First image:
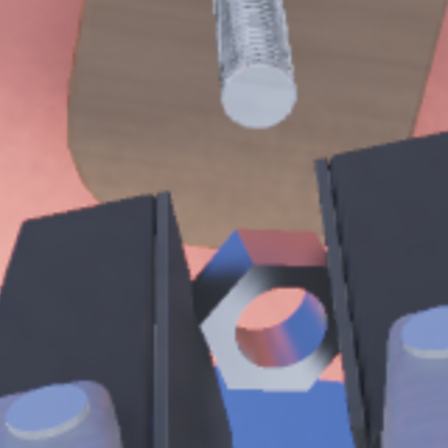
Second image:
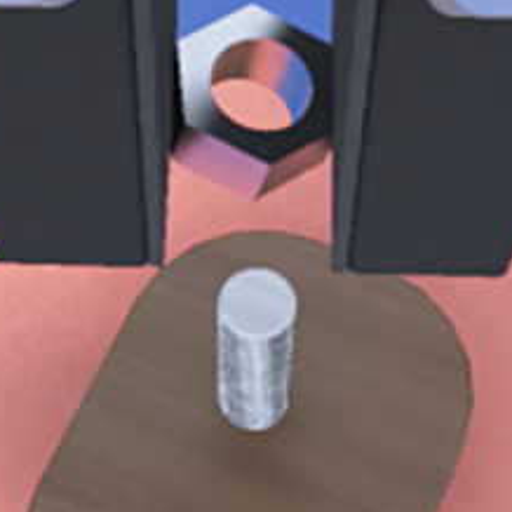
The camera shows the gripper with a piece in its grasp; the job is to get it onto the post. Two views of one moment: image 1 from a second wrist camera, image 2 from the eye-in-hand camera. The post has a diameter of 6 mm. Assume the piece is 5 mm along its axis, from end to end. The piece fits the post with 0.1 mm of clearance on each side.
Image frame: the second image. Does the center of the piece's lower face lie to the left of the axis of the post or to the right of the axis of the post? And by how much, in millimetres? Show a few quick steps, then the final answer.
Leading end at (243, 123), post at (257, 302)
Gap along the axis ≈ 27.0 mm
Pushed straight on, it lands at (240, 301)
Its miss has a component of 16.9 px to the left
Scale that way ≈ 13.3 px/mm
Offset = 16.9 / 13.3 = 1.3 mm
Final answer: Left, 1.3 mm

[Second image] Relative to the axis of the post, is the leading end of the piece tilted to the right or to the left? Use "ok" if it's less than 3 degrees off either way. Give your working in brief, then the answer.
Leading end at (243, 123)
10 mm back along its center line: (279, 41)
If it were straight, that would be at (244, 37)
The difference has a component of 34.8 px to the right
At about 17.45 px/mm, that's 34.8 / 17.45 = 2.0 mm
Its tail end leans asin(2.0 / 10) = 12° that way, so its leading end points to the left
Final answer: Left
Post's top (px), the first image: (259, 97)
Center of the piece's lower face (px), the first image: (261, 289)
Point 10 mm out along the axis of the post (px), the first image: (266, 160)
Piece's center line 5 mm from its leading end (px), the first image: (280, 327)
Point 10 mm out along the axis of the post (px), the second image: (259, 244)
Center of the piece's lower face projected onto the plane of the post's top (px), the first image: (243, 100)
